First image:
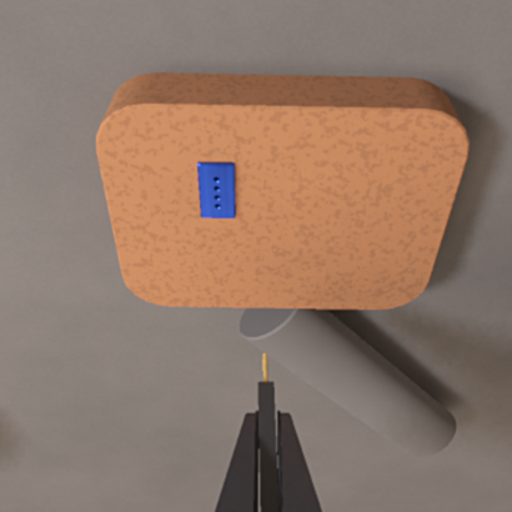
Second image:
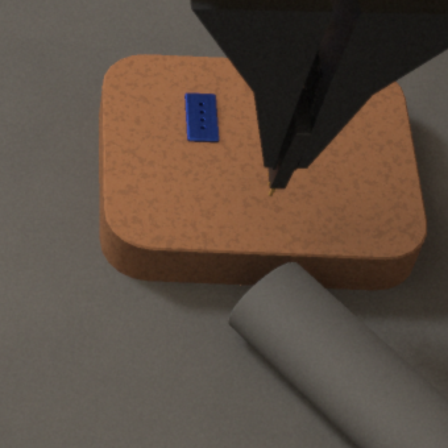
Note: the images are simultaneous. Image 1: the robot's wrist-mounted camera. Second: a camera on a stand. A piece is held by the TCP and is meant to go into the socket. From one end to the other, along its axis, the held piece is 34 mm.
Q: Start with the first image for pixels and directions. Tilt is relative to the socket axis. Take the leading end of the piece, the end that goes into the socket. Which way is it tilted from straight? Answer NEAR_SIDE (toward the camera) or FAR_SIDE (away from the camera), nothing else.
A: NEAR_SIDE
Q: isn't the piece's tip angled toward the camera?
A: yes
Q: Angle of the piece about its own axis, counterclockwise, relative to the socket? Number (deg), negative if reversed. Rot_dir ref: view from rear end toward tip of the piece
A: 2
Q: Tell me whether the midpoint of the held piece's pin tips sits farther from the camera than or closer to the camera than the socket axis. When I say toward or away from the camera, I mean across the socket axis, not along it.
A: farther
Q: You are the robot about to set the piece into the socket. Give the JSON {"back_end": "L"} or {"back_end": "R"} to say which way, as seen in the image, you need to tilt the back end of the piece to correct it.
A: {"back_end": "L"}
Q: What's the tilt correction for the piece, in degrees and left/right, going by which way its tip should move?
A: 2° right
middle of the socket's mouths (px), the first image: x=216, y=193
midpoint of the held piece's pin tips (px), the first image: x=265, y=360
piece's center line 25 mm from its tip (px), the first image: x=268, y=483
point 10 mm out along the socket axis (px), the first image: x=213, y=224
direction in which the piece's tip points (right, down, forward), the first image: [-0.02, -0.76, 0.65]
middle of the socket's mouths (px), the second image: x=202, y=115
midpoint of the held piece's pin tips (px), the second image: x=269, y=179
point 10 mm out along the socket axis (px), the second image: x=207, y=90
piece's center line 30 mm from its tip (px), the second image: x=298, y=119
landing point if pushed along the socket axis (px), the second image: x=256, y=227
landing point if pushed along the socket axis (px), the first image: x=265, y=295
